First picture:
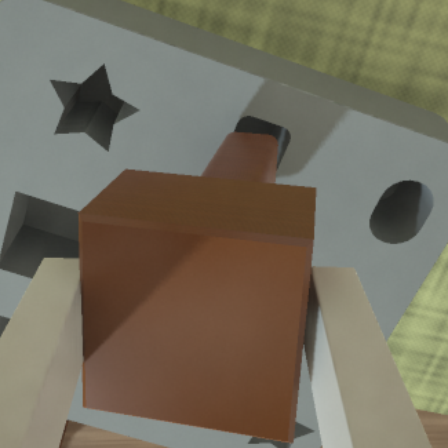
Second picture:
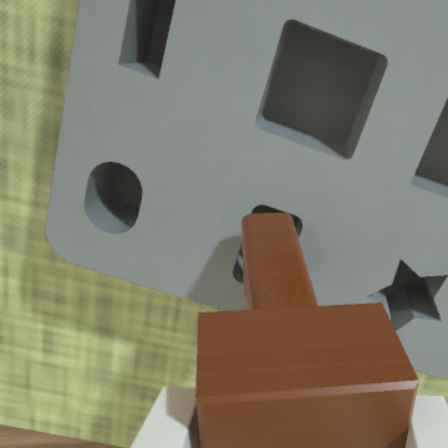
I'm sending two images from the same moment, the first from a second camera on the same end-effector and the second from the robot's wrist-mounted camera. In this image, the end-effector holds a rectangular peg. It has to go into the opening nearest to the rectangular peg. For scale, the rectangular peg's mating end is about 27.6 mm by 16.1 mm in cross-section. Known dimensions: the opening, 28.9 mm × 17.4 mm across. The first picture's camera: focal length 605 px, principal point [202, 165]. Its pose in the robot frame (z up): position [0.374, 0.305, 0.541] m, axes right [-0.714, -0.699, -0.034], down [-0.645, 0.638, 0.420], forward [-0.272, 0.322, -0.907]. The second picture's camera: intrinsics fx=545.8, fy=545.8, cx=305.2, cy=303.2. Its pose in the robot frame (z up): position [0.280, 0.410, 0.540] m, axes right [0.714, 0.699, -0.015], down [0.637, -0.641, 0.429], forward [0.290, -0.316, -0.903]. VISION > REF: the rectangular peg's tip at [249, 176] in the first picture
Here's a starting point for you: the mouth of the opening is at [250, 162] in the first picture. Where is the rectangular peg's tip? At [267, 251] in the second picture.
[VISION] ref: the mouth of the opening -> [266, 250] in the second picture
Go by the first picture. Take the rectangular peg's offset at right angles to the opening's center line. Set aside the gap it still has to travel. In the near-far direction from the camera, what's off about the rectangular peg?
It's too far from the camera.

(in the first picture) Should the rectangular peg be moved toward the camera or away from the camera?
toward the camera

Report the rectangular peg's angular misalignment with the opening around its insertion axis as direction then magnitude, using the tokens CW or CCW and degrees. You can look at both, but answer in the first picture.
CCW 18

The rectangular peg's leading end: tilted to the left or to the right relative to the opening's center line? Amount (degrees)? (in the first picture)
Right, 8°

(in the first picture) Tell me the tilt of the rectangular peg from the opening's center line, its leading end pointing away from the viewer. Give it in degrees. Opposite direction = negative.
9

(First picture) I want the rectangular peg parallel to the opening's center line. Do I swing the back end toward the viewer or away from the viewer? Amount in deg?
Away, 9°
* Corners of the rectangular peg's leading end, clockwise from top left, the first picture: [228, 133], [275, 137], [269, 217], [224, 212]
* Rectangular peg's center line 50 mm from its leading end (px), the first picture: [223, 242]
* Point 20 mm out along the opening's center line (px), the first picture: [253, 191]
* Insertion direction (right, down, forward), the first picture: [0.03, -0.42, 0.91]
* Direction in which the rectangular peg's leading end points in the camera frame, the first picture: [0.19, -0.28, 0.94]
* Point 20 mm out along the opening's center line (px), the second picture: [261, 272]
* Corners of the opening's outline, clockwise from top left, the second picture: [254, 201], [305, 219], [278, 295], [230, 279]
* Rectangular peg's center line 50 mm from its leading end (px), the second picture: [284, 345]
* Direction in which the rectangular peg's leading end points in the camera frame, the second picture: [-0.14, -0.54, 0.83]
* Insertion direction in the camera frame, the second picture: [0.01, -0.43, 0.90]
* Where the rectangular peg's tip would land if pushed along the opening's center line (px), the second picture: [268, 244]
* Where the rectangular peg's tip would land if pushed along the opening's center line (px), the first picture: [248, 167]

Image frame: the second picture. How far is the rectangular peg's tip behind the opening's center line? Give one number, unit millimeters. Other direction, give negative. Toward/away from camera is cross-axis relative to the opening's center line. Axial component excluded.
-1.9

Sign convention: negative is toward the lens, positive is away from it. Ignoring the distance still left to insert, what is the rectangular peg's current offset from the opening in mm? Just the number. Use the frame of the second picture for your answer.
-1.9
